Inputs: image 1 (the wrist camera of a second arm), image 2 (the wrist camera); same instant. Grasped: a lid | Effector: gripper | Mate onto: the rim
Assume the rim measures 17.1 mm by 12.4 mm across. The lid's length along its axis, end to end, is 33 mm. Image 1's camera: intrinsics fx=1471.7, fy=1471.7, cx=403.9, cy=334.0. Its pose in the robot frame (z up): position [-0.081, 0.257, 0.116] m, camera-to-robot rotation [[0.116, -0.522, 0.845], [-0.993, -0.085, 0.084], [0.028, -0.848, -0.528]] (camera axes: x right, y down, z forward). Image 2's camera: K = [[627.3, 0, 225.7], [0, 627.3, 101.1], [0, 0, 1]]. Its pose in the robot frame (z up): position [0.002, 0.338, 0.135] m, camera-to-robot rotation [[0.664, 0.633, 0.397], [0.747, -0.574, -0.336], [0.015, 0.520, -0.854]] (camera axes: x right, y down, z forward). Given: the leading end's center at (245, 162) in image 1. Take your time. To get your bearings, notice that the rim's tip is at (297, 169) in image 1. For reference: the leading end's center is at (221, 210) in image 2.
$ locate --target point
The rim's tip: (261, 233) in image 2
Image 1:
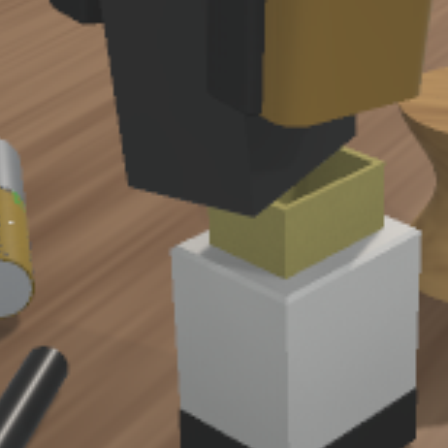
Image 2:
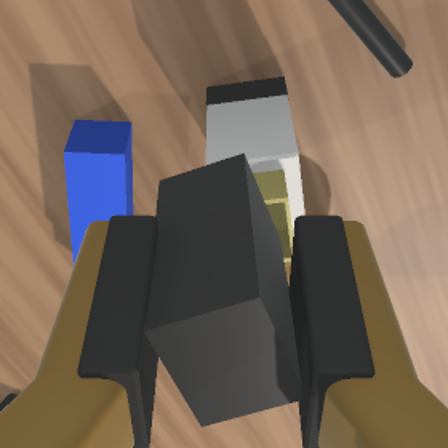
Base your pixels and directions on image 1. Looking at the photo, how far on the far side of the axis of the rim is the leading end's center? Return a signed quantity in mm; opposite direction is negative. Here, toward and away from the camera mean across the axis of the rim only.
-14.2
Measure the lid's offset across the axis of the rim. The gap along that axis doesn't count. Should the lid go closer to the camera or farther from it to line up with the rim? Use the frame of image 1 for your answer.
Farther
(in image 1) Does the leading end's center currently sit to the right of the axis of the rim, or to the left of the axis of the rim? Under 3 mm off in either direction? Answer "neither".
Left
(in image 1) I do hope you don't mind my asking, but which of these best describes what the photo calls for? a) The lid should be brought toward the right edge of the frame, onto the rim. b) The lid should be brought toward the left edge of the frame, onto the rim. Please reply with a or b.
a
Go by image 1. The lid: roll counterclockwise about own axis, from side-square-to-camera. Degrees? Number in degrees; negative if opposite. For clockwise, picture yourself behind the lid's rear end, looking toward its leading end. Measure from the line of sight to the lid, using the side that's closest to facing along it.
-36
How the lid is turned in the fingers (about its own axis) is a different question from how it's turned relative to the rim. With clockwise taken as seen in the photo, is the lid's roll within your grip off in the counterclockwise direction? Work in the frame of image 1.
Yes
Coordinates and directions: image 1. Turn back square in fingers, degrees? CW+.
+20°
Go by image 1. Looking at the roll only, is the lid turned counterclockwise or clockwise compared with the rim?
Counterclockwise
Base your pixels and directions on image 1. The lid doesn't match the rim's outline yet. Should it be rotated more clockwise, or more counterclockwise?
It should be rotated more clockwise.
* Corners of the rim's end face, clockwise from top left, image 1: (206, 176), (308, 132), (384, 162), (284, 210)
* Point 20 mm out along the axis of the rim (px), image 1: (295, 4)
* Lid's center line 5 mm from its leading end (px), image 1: (241, 119)
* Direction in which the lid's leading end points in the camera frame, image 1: [0.03, 0.83, 0.55]
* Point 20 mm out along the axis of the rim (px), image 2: (268, 315)
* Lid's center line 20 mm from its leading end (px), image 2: (225, 292)
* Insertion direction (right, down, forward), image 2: [-0.02, -0.52, 0.85]
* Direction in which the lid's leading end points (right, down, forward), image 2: [-0.03, -0.46, 0.88]
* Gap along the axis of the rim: 7.7 mm
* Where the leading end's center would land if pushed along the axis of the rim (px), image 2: (221, 183)
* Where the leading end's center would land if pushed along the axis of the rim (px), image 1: (247, 226)
